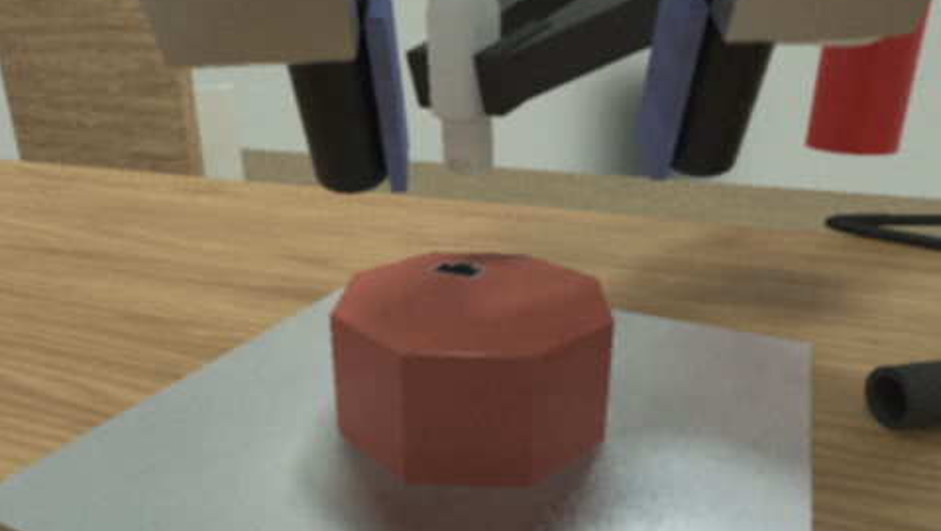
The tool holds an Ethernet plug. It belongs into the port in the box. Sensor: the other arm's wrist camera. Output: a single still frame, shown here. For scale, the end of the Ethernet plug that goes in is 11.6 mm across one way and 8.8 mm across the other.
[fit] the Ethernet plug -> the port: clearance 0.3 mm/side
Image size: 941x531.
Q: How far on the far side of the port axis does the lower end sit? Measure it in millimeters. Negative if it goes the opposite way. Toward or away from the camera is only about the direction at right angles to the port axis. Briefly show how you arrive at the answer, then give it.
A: Lower end at (468, 171), port at (457, 270)
Gap along the axis ≈ 25.9 mm
Pushed straight in, it lands at (468, 263)
Its miss has a component of 6.4 px away from the camera
Scale that way ≈ 1.22 px/mm
Offset = 6.4 / 1.22 = 5.2 mm
=> 5.2
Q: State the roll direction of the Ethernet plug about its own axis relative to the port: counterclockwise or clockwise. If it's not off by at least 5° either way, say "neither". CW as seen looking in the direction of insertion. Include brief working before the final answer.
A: Across its lower end, its midline runs from (452, 167) to (485, 175)
Matched to the port, that would run from (448, 169) to (488, 173)
So it's rolled about 16° clockwise
=> Clockwise
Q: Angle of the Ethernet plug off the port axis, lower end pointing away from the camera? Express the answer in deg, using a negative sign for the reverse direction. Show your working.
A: If it were straight, the Ethernet plug would be seen about 78° from end-on
It's seen about 73° from end-on
Its upper end leans 78 - 73 = 5° toward the camera, so its lower end points away from the camera
=> 5
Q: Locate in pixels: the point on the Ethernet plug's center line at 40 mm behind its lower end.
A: (462, 9)
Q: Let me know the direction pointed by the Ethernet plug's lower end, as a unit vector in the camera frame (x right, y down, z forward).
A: [0.03, 0.90, 0.43]
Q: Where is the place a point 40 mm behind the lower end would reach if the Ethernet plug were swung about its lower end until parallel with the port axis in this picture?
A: (469, 8)
